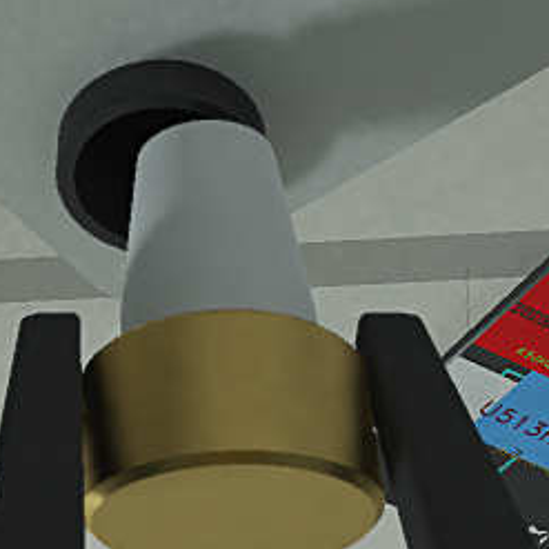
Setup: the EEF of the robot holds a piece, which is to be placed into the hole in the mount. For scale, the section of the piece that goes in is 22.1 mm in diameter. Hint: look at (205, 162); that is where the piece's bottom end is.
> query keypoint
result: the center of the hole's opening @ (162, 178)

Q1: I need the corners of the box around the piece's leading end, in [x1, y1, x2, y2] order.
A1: [137, 120, 274, 200]

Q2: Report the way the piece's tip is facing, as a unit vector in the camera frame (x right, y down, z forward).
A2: [0.01, -0.78, 0.62]

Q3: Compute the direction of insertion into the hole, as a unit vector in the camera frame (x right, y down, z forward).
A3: [0.05, -0.60, 0.80]

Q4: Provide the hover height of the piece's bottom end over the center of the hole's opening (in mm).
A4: 2

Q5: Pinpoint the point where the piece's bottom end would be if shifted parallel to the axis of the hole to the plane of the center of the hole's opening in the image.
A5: (204, 150)

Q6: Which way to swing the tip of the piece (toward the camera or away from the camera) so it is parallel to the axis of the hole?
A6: Away

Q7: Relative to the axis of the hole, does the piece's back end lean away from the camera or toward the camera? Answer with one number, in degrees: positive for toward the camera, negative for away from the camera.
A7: -15

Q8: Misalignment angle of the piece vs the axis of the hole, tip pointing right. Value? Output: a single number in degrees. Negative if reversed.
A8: -1

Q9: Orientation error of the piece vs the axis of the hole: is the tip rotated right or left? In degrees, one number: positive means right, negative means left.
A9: -1

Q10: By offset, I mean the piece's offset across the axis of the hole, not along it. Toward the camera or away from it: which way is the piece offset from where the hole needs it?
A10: Toward
